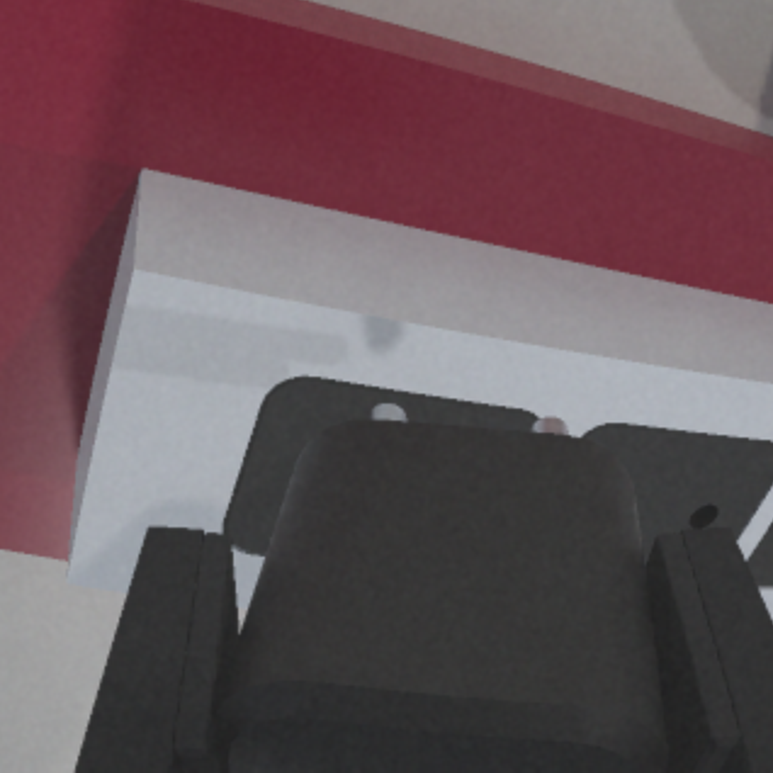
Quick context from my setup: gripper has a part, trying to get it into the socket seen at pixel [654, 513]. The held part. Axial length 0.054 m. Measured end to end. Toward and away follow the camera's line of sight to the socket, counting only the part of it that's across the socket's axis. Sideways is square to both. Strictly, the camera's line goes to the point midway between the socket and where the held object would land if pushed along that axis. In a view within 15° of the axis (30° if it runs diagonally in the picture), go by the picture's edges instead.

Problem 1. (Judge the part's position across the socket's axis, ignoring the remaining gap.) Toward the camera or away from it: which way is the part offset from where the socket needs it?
Toward

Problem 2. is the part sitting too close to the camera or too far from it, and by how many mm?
too close to the camera, 41.0 mm

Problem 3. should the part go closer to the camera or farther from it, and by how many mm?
farther from the camera, 41.0 mm

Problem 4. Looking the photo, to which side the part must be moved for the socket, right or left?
Right

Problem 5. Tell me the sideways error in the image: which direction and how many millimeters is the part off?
Left, 16.3 mm

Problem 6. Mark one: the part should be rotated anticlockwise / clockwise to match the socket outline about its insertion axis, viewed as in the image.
clockwise

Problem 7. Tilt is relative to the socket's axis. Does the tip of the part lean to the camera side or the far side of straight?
It leans to the far side, by 12°.

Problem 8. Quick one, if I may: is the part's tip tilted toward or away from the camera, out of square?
Away

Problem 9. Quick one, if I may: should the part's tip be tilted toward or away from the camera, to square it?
Toward

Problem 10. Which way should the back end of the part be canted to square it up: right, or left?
It should be canted right.

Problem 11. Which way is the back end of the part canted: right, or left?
It's canted left.
